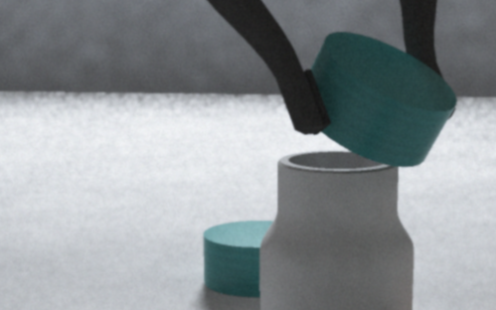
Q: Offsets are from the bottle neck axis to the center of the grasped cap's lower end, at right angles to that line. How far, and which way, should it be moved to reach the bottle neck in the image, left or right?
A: 7.0 mm left
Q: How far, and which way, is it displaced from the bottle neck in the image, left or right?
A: 7.0 mm right
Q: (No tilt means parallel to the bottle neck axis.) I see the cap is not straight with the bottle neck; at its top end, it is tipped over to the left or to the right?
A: It is tipped to the right.
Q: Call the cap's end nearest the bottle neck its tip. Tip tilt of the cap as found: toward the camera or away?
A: As found, the tip is tilted 16.2° away from the camera.
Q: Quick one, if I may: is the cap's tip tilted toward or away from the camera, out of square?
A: Away
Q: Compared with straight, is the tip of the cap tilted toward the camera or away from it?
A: The tip is tilted 16.2° away from the camera.
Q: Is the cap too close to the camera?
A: Yes.
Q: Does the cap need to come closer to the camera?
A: No.
